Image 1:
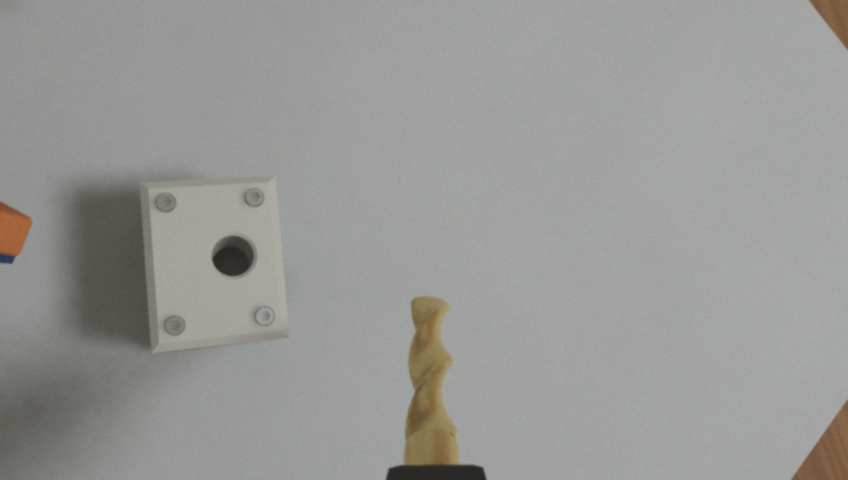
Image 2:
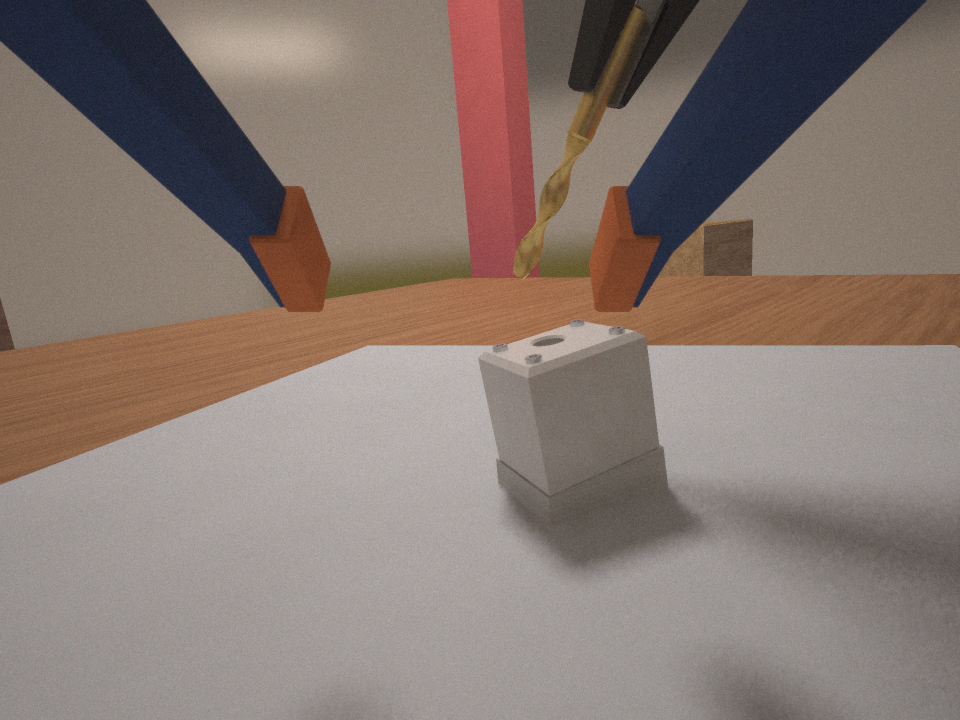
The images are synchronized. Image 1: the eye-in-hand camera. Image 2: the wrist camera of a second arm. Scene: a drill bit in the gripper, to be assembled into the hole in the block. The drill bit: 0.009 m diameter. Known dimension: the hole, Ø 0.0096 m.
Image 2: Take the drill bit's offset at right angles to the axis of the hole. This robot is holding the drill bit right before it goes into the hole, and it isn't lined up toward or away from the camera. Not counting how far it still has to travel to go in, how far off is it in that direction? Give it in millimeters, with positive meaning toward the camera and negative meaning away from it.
-44.5 mm
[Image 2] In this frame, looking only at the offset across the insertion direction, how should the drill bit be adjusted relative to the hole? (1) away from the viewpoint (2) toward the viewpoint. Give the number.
2
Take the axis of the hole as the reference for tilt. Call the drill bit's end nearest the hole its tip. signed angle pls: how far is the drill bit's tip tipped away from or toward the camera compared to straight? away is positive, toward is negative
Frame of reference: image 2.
+3°
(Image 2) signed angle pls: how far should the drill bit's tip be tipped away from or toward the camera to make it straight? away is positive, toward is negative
-3°
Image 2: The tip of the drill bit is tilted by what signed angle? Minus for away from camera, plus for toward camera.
-3°
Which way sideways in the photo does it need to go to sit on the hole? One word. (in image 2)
right
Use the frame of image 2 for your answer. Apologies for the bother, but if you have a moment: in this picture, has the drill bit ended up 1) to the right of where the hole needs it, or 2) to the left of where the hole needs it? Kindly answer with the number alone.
2
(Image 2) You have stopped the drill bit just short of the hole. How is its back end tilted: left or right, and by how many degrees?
Right, 34°
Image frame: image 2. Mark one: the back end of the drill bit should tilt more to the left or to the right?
left
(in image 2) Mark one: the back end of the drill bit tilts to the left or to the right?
right
